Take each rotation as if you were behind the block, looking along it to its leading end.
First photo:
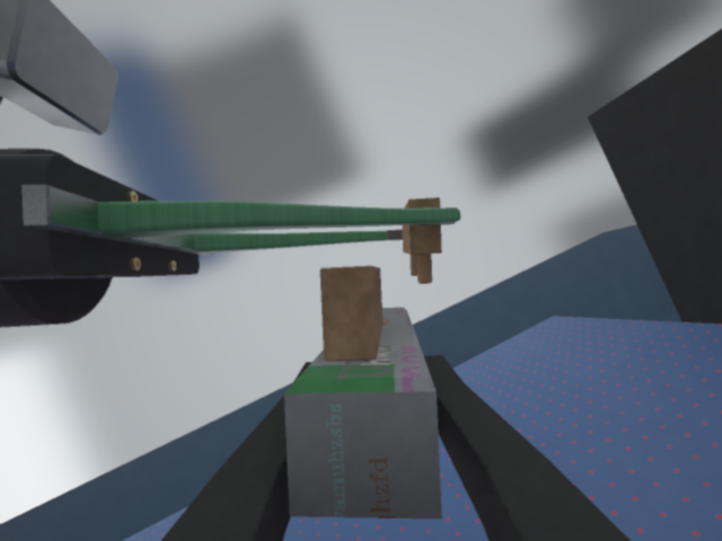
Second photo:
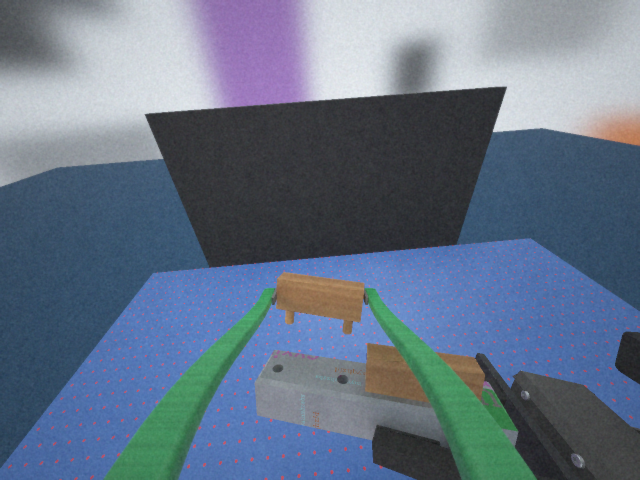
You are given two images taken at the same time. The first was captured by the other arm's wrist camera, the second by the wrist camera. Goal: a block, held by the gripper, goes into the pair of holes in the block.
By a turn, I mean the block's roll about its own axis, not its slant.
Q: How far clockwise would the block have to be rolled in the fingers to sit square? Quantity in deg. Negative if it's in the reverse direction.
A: -11

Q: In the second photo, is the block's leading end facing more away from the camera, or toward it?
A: away

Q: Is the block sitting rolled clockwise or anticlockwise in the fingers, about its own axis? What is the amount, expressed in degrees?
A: clockwise, 11 degrees
